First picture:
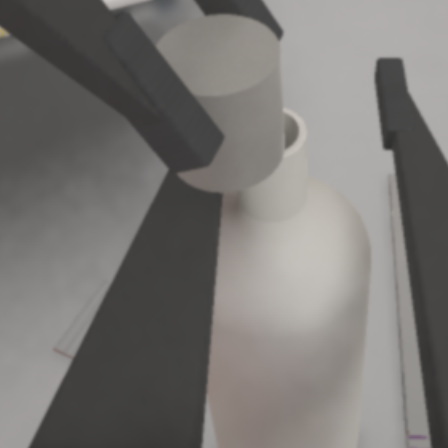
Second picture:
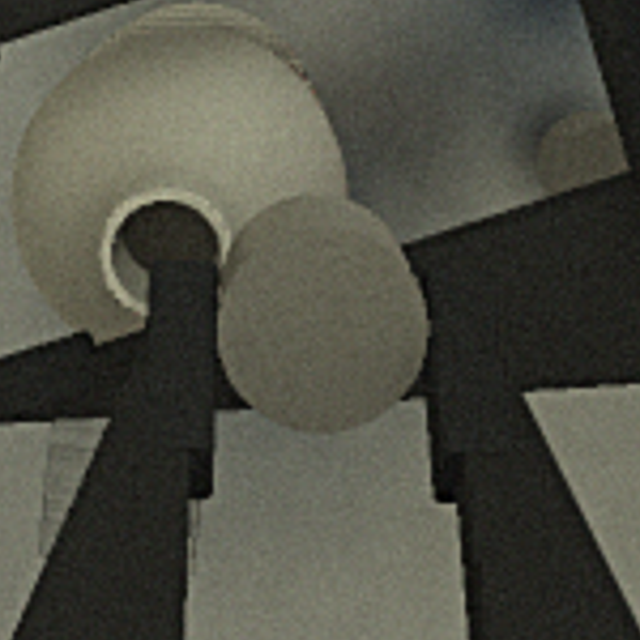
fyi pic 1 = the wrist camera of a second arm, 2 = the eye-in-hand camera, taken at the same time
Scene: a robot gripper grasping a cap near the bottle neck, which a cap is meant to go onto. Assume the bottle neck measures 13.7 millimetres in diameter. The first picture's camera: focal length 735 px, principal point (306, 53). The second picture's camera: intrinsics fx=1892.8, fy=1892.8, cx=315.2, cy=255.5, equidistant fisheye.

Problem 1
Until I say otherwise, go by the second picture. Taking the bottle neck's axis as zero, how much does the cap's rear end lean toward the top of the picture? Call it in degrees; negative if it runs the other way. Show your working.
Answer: Leading end at (314, 286)
10 mm back along its center line: (318, 307)
If it were straight, that would be at (318, 307)
The difference has a component of 0.0 px toward the bottom of the picture
At about 10.78 px/mm, that's 0.0 / 10.78 = 0.0 mm
Its rear end leans asin(0.0 / 10) = 0° that way
Answer: 0
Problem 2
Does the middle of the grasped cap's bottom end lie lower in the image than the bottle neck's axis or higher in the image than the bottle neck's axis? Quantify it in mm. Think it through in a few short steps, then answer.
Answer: Leading end at (314, 286), bottle neck at (166, 255)
Gap along the axis ≈ 9.9 mm
Pushed straight on, it lands at (310, 268)
Its miss has a component of 13.8 px toward the bottom of the picture
Scale that way ≈ 9.74 px/mm
Offset = 13.8 / 9.74 = 1.4 mm
Answer: lower, 1.4 mm
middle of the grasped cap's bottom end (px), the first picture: (227, 149)
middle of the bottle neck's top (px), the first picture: (268, 131)
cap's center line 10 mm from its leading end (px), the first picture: (222, 103)
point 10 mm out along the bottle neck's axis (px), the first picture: (266, 90)
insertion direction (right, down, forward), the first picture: [0.01, 0.77, 0.64]
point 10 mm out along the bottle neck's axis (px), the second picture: (161, 273)
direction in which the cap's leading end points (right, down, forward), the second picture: [-0.04, -0.18, 0.98]
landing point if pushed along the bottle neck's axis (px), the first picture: (232, 189)
